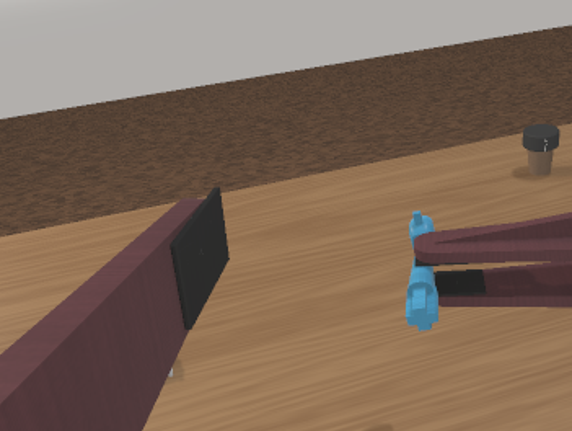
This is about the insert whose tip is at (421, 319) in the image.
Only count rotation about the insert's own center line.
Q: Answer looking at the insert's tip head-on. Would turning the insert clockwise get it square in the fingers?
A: Yes
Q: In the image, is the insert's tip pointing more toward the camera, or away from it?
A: Toward
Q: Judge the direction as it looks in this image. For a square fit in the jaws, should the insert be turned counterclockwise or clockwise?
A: Clockwise
